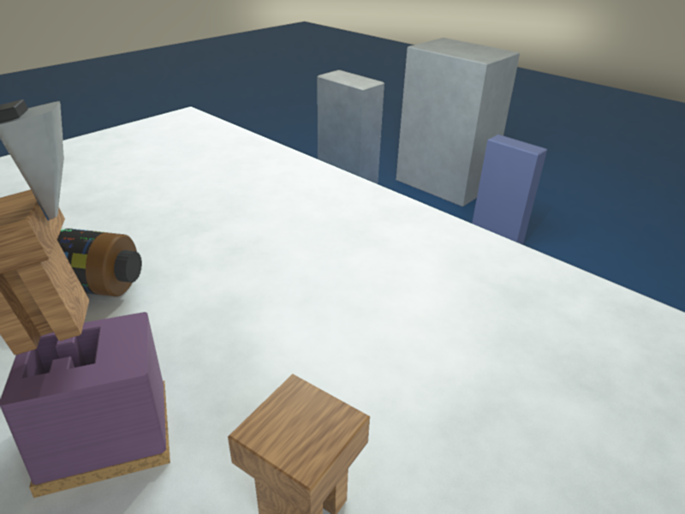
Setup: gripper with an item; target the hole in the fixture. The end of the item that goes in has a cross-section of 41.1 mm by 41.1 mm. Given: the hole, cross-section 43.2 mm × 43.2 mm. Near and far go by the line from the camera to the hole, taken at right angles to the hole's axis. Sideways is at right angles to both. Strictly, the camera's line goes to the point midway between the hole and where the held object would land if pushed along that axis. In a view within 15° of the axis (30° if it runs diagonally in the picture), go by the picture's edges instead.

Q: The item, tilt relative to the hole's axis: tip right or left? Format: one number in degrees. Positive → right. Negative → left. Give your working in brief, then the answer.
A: Tip at (54, 327)
50 mm back along its center line: (17, 264)
If it were straight, that would be at (32, 260)
The difference has a component of 16.3 px left
At about 1.87 px/mm, that's 16.3 / 1.87 = 8.7 mm
Its back end leans asin(8.7 / 50) = 10° that way, so its tip points right
Final answer: +10
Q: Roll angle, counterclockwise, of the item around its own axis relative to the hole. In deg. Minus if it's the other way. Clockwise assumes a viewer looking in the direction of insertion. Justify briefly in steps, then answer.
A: Across its tip, its midline runs from (24, 336) to (84, 318)
Matched to the hole, that would run from (24, 337) to (84, 317)
So it's rolled about 2° clockwise
Final answer: -2
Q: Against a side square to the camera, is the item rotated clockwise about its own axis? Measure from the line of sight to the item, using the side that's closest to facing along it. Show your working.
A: Across its tip, its midline runs from (24, 336) to (84, 318)
Square to the camera, that would run from (24, 342) to (83, 312)
So it's rolled about 23° clockwise
Final answer: Yes
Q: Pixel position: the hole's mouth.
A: (62, 350)
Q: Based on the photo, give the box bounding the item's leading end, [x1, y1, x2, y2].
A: [17, 302, 88, 354]
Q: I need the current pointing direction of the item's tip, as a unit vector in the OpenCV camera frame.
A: [0.18, 0.84, 0.51]
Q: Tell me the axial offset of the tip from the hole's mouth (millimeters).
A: 20.1
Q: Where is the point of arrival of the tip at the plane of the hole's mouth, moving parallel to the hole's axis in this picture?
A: (62, 351)
